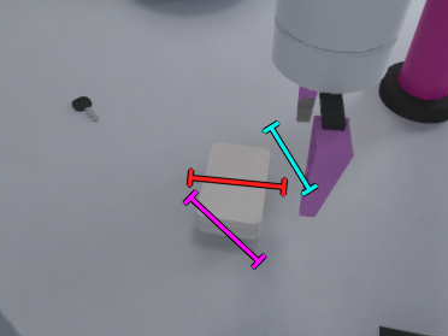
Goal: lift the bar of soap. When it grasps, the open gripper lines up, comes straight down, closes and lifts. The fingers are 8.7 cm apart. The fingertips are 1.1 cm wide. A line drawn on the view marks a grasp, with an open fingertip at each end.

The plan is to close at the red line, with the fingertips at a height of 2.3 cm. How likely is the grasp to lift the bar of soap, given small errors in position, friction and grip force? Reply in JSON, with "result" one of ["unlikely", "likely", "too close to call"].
{"result": "likely"}
